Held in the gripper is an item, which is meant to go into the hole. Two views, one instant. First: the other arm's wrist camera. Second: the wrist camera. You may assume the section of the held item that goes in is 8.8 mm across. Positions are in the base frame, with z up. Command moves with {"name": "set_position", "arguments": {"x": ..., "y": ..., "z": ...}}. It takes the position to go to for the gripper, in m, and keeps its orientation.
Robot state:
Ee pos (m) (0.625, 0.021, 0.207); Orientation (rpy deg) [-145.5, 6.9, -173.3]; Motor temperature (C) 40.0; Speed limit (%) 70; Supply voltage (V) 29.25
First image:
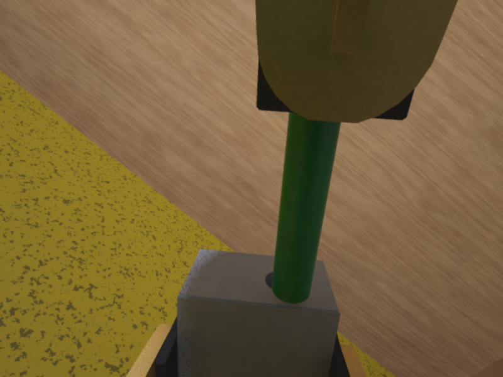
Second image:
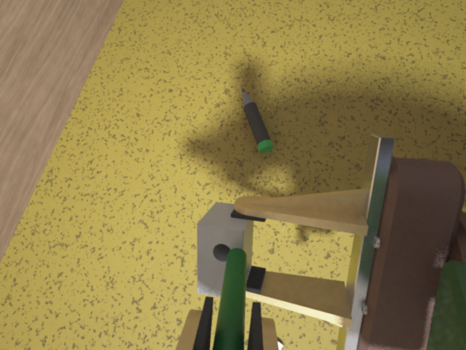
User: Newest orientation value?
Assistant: [-145.5, 6.9, -173.3]
